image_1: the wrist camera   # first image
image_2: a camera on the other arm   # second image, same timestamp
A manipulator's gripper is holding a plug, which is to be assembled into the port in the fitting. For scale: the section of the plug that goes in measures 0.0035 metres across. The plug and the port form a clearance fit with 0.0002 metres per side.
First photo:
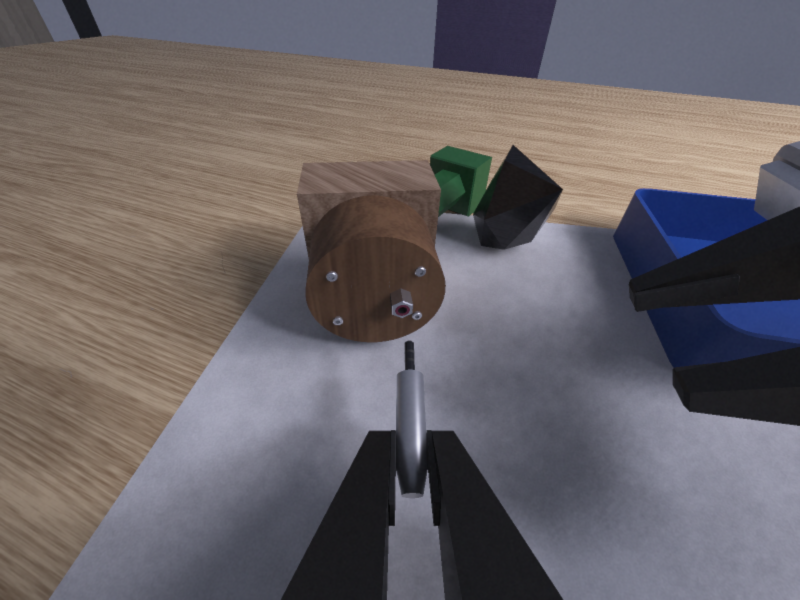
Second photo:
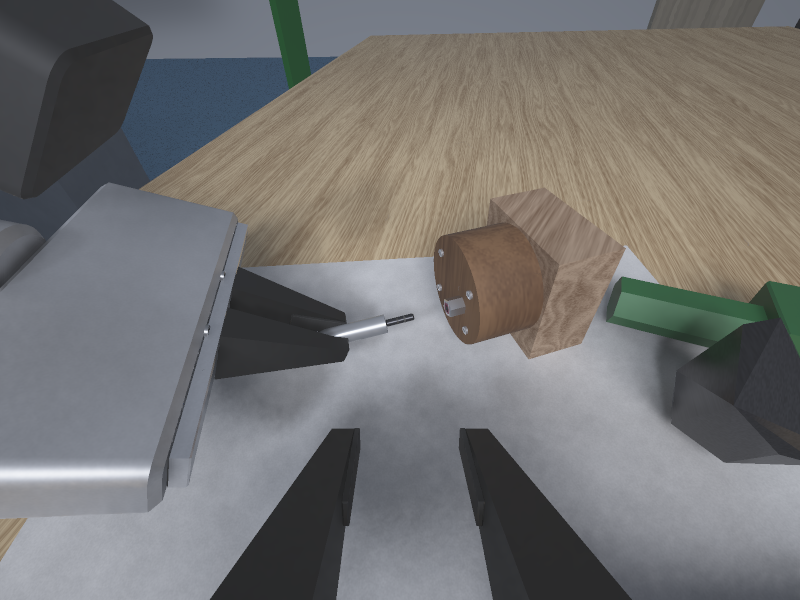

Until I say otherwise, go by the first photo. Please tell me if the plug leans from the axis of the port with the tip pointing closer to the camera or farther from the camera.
closer
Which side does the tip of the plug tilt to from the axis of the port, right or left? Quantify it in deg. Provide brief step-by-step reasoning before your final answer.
Tip at (409, 342)
50 mm back along its center line: (412, 494)
If it were straight, that would be at (435, 486)
The difference has a component of 24.2 px left
At about 3.72 px/mm, that's 24.2 / 3.72 = 6.5 mm
Its rear end leans asin(6.5 / 50) = 7° that way, so its tip points right
Answer: 7 deg right
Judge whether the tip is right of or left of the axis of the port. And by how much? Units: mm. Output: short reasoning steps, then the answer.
Tip at (409, 342), port at (402, 310)
Gap along the axis ≈ 17.4 mm
Pushed straight in, it lands at (403, 309)
Its miss has a component of 1.0 px right
Scale that way ≈ 2.48 px/mm
Offset = 1.0 / 2.48 = 0.4 mm
Answer: 0.4 mm right
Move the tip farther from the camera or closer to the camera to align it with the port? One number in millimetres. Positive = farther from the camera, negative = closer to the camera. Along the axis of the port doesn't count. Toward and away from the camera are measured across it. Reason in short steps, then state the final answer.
The first photo: tip at (409, 342), port at (402, 310)
The second photo: tip at (413, 316), port at (446, 308)
Let g be the gap along the axis, d the offset away from the first photo's camera, and s the offset to the right in the first photo
s ≈ 0.4 mm
In the first photo it looks 11.9 mm out along the axis: 0.7 g + 0.71 d = 11.9
In the second photo it looks -0.1 mm across the axis (down is positive): 0.78 d + 0.63 s = -0.1
Solving: g = 17.5 mm, d = -0.5 mm
Answer: +0.5
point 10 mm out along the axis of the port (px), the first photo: (405, 328)
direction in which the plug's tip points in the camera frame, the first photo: [0.00, -0.76, 0.65]
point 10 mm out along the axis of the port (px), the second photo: (427, 313)
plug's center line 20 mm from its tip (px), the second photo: (373, 326)
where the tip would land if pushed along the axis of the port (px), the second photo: (447, 307)
